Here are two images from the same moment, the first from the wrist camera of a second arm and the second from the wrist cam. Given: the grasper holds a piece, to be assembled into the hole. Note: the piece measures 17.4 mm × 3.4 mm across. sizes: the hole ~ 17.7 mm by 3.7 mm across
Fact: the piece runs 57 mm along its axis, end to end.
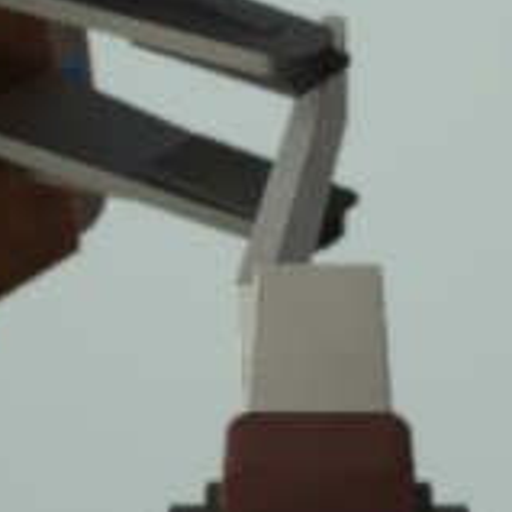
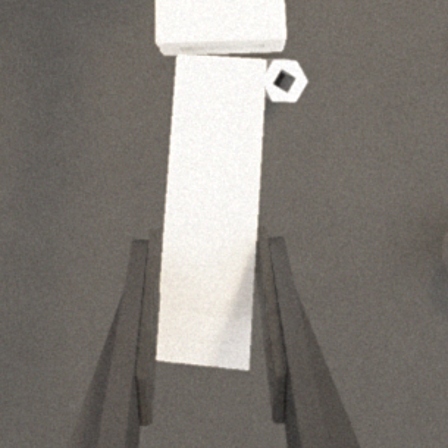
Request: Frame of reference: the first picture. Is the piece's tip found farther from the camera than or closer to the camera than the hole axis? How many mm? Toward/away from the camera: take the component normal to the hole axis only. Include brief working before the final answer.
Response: The first picture: tip at (253, 351), hole at (318, 371)
The second picture: tip at (221, 57), hole at (221, 47)
Let g be the gap along the axis, d the offset away from the first picture's camera, and s the offset to the right in the first picture
s ≈ -6.8 mm
In the first picture it looks 2.0 mm out along the axis: 0.62 g - 0.79 d - 0.03 s = 2.0
In the second picture it looks 2.0 mm out along the axis: 0.97 g - 0.02 d + 0.22 s = 2.0
Solving: g = 3.6 mm, d = 0.6 mm
So: 0.6 mm farther

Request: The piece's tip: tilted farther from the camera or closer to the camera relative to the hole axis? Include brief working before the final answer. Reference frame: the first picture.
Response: Tip at (253, 351)
50 mm back along its center line: (327, 94)
If it were straight, that would be at (269, 124)
The difference has a component of 34.9 px closer to the camera
At about 6.48 px/mm, that's 34.9 / 6.48 = 5.4 mm
Its tail end leans asin(5.4 / 50) = 6° that way, so its tip points farther from the camera
So: Farther

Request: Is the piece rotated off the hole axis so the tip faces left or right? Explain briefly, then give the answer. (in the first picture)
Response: Tip at (253, 351)
50 mm back along its center line: (327, 94)
If it were straight, that would be at (269, 124)
The difference has a component of 56.9 px right
At about 7.23 px/mm, that's 56.9 / 7.23 = 7.9 mm
Its tail end leans asin(7.9 / 50) = 9° that way, so its tip points left
So: Left

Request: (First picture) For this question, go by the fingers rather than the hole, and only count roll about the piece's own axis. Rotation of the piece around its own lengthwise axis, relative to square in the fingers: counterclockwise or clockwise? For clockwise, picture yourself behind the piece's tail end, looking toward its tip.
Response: Counterclockwise
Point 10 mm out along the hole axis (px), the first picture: (318, 312)
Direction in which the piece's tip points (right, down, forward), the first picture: [-0.16, 0.46, -0.88]
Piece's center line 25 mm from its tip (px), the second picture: (213, 186)
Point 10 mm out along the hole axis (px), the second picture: (222, 94)
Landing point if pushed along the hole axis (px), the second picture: (221, 39)
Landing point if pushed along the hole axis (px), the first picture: (252, 373)
